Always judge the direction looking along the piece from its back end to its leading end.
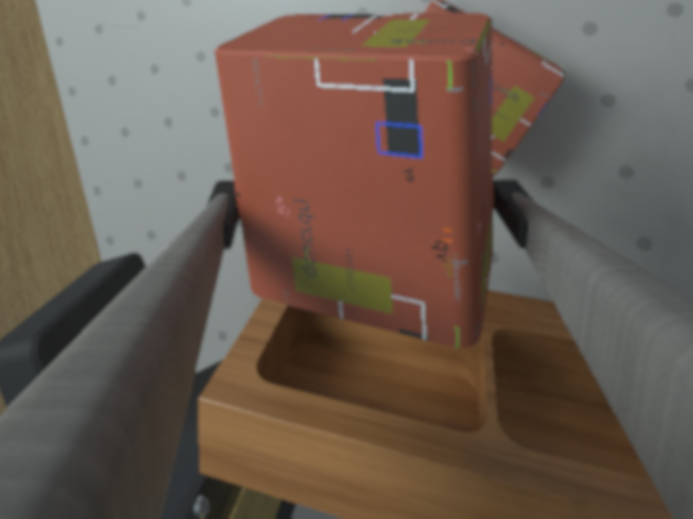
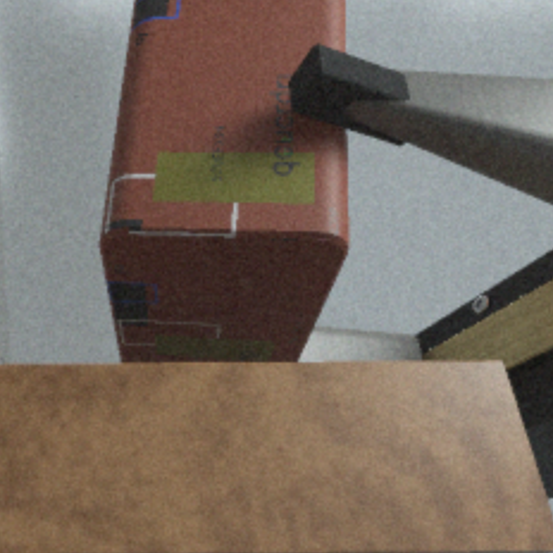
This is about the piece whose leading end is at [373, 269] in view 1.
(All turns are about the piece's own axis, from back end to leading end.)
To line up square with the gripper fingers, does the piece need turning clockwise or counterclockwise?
Counterclockwise
